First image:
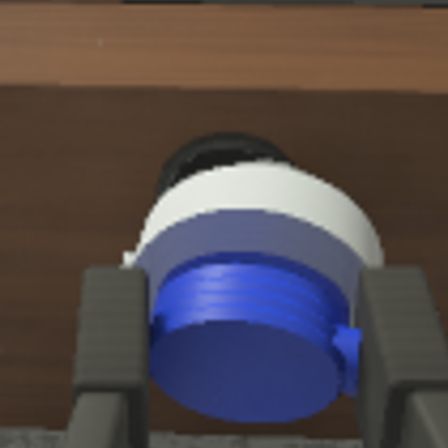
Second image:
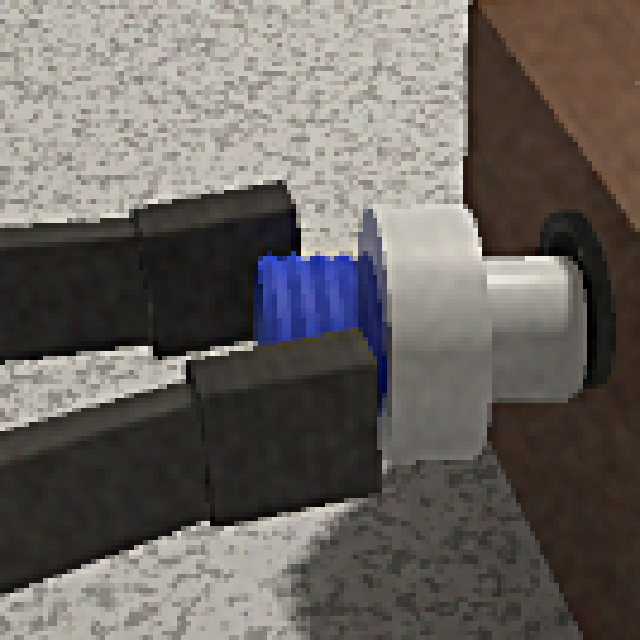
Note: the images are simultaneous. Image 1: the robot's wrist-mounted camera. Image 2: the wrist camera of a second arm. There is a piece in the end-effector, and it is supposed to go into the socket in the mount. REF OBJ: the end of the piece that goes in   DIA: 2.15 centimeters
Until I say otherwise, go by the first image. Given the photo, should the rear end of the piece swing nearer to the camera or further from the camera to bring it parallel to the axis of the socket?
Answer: Further

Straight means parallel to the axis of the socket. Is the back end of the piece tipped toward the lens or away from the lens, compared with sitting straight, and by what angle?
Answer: Toward the lens, 4°

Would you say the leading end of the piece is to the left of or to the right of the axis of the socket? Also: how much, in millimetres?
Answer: Right, 6.9 mm

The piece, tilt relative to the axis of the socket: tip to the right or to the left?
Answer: Right
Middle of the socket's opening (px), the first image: (229, 203)
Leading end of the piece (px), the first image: (267, 208)
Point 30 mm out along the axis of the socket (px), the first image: (231, 309)
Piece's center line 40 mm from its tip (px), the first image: (246, 345)
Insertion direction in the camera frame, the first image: [0.05, -0.47, 0.88]
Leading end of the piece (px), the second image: (571, 327)
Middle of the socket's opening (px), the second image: (566, 301)
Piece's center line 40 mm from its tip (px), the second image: (303, 334)
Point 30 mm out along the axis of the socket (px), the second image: (374, 329)
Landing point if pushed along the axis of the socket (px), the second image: (581, 326)
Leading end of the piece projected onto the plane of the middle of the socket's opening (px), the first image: (266, 203)
